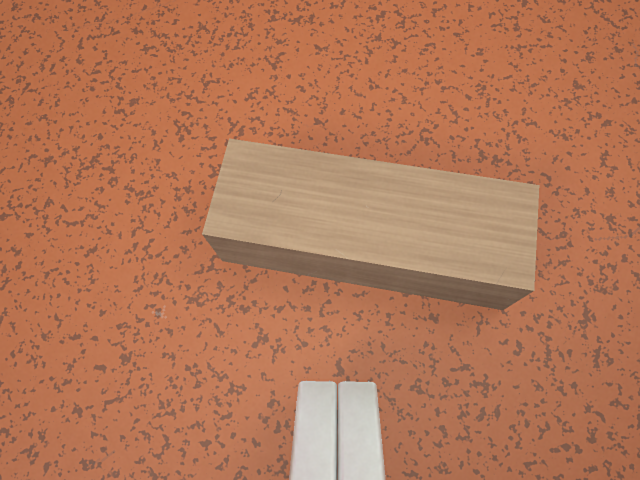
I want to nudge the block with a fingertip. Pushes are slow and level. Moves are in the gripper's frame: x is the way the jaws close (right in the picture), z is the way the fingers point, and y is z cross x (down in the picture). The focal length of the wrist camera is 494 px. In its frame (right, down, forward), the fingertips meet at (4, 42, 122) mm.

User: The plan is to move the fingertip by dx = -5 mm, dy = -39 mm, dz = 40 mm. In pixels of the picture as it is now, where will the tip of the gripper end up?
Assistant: (320, 202)

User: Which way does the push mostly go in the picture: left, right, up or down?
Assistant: up

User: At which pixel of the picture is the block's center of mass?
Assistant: (368, 226)

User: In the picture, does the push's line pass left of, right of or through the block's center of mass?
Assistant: Left of it

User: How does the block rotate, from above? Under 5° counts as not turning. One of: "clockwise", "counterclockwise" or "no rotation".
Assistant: clockwise

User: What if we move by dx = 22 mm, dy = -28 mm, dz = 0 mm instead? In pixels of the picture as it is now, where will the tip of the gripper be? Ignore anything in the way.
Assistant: (435, 315)

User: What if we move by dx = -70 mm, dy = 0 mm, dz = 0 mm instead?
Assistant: (60, 405)

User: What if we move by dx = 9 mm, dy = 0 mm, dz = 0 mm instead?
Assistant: (373, 409)
